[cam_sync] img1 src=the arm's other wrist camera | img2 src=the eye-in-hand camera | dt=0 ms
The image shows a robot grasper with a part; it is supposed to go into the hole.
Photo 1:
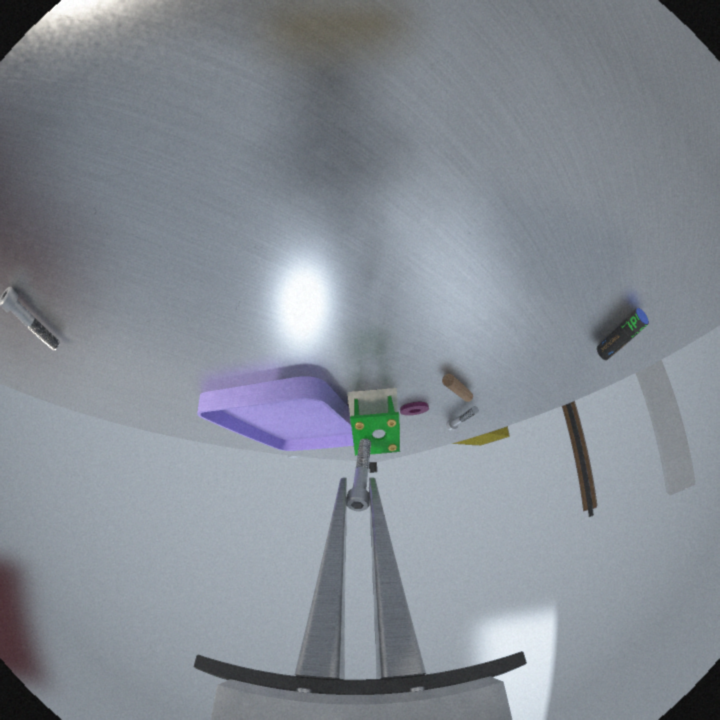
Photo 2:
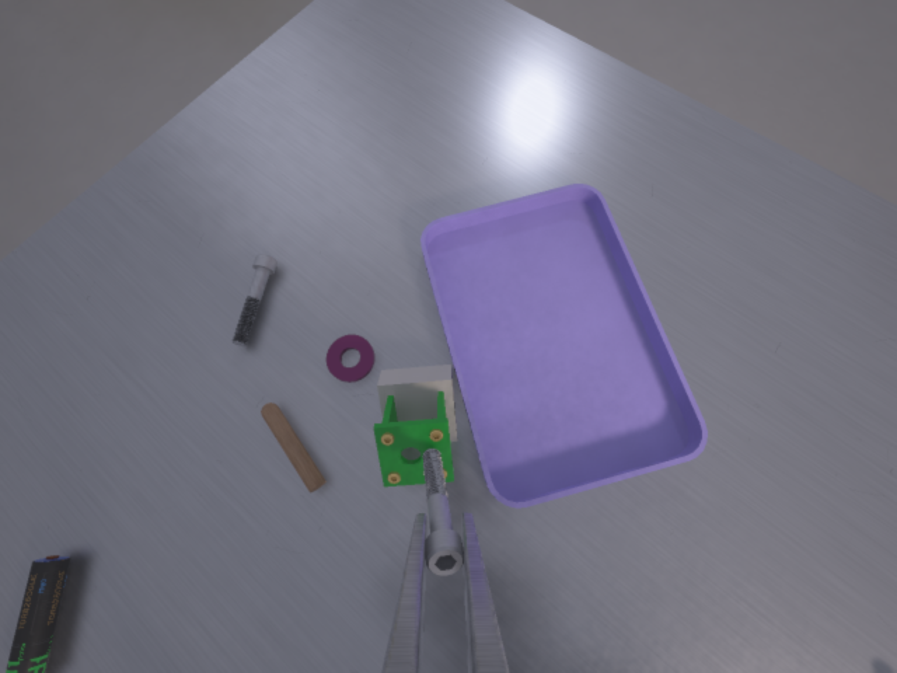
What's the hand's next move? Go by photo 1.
Swing the part's back end 6.0° right, pivoting on its tip. Move the part 9.5 mm right and 2.5 mm closer to the camera. Then guide it straight in.
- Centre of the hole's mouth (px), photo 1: [379, 435]
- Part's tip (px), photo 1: [365, 442]
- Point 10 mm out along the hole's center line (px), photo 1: [380, 444]
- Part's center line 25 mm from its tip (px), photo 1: [362, 468]
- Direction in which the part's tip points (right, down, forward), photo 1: [0.09, -0.38, 0.92]
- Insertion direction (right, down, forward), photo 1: [-0.01, -0.37, 0.93]
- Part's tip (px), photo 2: [431, 455]
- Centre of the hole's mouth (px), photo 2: [410, 456]
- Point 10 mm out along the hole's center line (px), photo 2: [409, 472]
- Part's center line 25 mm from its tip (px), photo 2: [437, 497]
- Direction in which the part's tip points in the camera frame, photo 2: [-0.12, -0.35, 0.93]
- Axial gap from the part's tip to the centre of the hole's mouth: 3.5 mm
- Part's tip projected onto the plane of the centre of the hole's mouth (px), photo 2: [431, 450]
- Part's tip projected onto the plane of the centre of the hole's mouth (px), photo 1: [365, 439]
